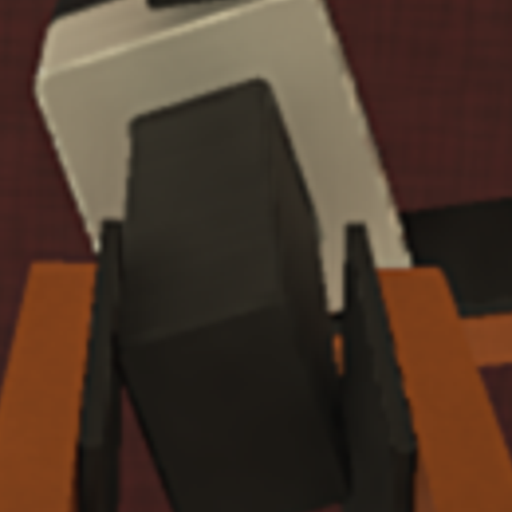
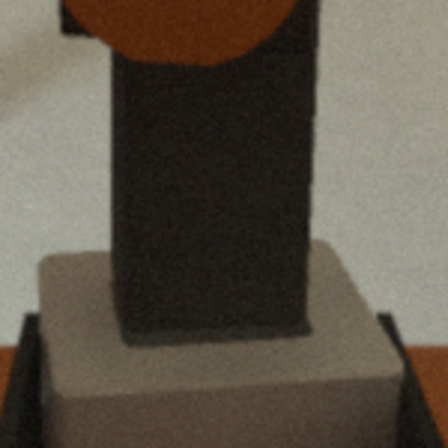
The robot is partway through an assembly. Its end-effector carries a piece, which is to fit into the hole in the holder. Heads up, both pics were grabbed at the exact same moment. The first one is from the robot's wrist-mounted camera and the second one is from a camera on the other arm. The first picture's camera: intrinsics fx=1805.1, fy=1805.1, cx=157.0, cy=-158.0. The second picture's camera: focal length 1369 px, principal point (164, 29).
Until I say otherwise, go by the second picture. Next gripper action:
It's lined up and straight, so push it straight in.
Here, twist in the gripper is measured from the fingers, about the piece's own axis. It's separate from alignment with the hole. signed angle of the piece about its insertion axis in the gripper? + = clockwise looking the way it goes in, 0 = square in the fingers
-20°
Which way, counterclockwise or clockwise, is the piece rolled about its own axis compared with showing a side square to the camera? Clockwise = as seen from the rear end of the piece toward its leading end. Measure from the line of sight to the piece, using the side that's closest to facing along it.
Counterclockwise
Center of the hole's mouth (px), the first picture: (226, 183)
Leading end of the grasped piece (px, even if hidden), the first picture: (225, 189)
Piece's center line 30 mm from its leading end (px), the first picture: (232, 366)
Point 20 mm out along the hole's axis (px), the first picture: (232, 291)
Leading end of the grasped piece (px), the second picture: (205, 297)
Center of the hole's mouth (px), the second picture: (207, 306)
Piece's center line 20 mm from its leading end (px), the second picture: (210, 85)
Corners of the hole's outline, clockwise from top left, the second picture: (107, 278), (282, 268), (317, 336), (123, 349)
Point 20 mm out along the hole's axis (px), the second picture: (212, 95)
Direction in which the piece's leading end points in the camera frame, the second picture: [-0.01, 0.96, 0.29]
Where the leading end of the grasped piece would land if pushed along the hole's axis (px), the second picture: (205, 305)
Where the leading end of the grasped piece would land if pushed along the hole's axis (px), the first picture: (225, 186)
